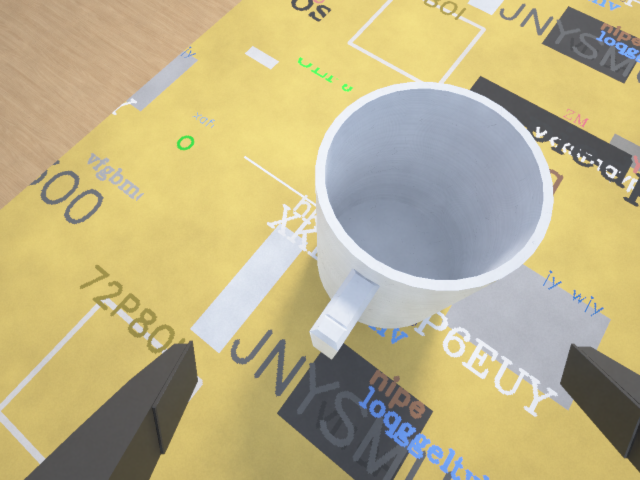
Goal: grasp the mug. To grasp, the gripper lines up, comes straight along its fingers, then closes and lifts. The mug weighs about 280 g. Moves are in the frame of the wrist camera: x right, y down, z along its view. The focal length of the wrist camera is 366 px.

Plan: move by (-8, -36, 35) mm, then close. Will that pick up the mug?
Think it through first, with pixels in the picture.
Open fingertips: (206, 239) and (483, 241)
Their height above the table: 90 mm
Way in: a finger hits the mug at (510, 269).
Answer: No
